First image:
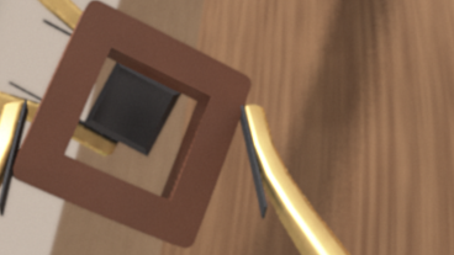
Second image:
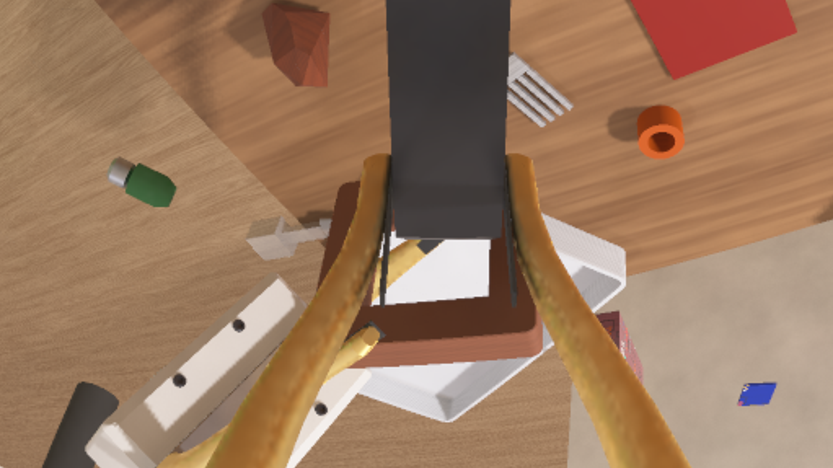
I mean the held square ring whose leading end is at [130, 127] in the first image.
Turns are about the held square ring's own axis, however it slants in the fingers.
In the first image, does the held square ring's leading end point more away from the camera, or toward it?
Away

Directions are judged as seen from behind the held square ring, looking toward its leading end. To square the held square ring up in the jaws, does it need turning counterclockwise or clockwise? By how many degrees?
Counterclockwise, 22°
